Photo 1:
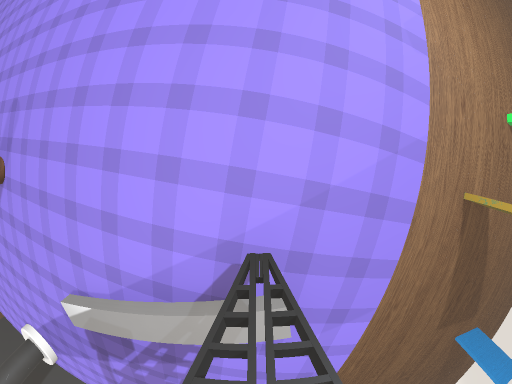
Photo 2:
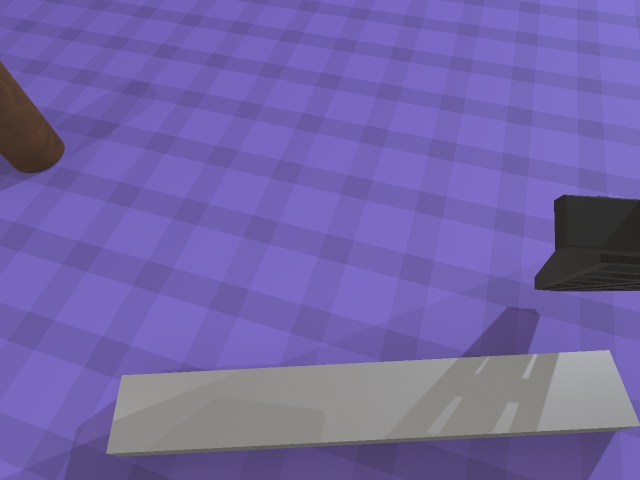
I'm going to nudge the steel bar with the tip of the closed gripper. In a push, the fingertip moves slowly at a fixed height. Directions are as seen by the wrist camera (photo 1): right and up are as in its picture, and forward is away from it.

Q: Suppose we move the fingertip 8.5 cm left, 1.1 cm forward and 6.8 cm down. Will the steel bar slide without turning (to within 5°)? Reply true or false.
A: false

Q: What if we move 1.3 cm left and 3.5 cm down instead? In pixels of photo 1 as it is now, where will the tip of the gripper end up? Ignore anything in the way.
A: (238, 306)

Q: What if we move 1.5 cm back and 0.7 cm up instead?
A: (259, 252)

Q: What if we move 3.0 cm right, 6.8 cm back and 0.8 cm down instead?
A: (350, 331)
